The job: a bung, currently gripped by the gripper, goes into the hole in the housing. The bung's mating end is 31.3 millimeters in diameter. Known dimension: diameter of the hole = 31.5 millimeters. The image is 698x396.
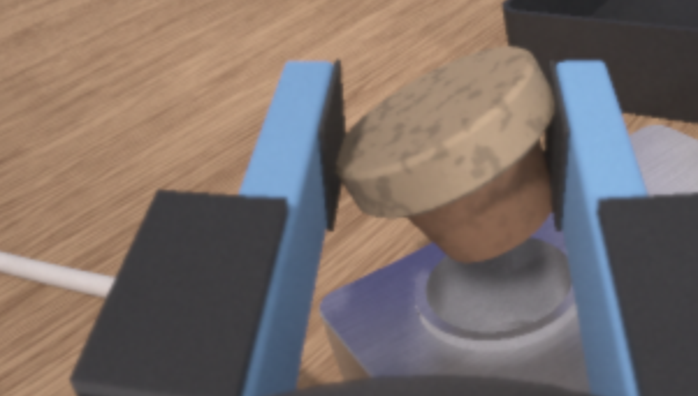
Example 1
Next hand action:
Swing the bung's rear end 18.9° right and 8.1° to the near side, pivoting on its bottom. Move the bung 2 mm left and 1 mm to the far side. Then slide it straight in.
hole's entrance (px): (498, 280)
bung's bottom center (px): (499, 221)
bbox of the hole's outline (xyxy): [426, 235, 573, 331]
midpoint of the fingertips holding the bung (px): (445, 109)
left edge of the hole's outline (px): (425, 292)
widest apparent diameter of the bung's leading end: 124 px
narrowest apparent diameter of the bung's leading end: 56 px
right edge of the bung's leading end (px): (554, 193)
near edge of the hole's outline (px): (507, 330)
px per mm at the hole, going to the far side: 3.0
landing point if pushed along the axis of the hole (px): (509, 280)
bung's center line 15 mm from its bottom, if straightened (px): (488, 160)
